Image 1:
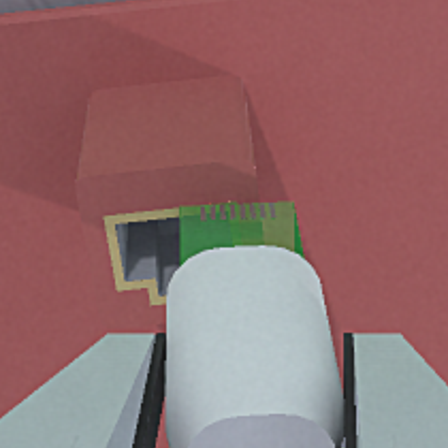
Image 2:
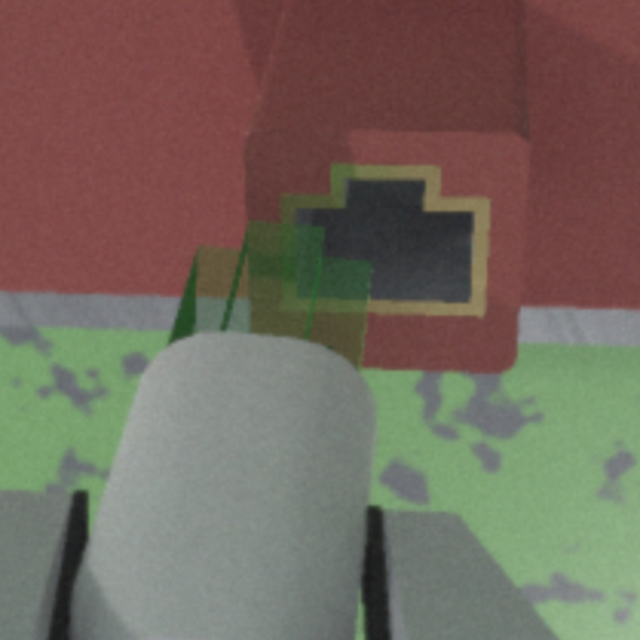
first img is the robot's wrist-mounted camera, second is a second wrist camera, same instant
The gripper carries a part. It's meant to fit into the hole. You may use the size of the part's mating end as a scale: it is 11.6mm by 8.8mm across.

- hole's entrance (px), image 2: x=383, y=255
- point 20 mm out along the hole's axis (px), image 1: x=176, y=342
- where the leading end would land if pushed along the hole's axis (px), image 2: x=285, y=278
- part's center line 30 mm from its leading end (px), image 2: x=224, y=567
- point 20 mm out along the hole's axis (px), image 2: x=365, y=416
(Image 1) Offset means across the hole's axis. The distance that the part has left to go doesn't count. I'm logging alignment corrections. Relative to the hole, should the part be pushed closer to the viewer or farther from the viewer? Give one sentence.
It should be pushed farther from the viewer.
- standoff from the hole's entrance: 2.3 mm
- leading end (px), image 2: x=282, y=295
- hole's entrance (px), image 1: x=175, y=246
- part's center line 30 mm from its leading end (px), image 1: x=252, y=386
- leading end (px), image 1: x=237, y=232
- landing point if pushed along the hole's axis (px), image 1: x=236, y=222
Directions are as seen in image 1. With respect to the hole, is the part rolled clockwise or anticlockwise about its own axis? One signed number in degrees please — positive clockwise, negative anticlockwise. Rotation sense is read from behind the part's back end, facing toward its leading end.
4
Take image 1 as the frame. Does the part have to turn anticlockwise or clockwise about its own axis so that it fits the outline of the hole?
anticlockwise
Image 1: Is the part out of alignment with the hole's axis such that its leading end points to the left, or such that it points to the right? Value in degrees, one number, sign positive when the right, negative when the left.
0
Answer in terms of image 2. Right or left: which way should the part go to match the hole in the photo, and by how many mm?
Right, 6.3 mm
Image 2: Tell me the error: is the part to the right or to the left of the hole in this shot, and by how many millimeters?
To the left, 6.3 millimeters
